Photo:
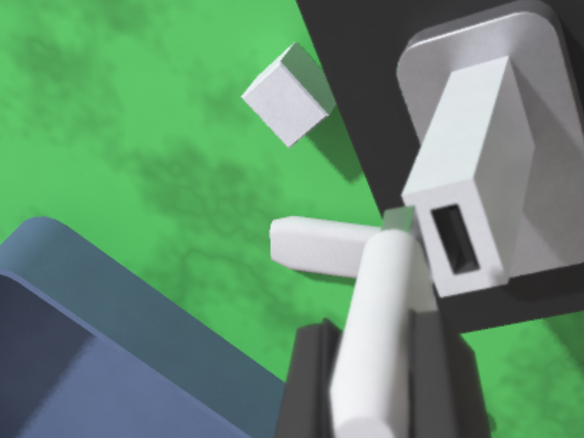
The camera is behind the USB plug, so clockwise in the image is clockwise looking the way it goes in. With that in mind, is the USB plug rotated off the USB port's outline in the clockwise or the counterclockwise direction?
It's rotated off in the clockwise direction.
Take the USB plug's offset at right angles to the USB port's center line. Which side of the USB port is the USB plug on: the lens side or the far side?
the lens side
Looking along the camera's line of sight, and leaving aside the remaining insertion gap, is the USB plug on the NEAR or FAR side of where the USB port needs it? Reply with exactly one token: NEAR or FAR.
NEAR
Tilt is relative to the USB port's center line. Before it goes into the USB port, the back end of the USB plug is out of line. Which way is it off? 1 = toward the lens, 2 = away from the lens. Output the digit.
1
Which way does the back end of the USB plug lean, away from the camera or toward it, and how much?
Toward the camera, 3 degrees.
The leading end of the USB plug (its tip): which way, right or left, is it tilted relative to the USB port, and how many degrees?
Left, 5°
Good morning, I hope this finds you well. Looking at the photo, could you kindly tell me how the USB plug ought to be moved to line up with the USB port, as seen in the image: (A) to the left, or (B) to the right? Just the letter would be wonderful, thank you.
B
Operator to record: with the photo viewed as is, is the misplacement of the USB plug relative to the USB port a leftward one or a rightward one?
Leftward
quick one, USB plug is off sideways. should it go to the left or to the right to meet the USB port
to the right
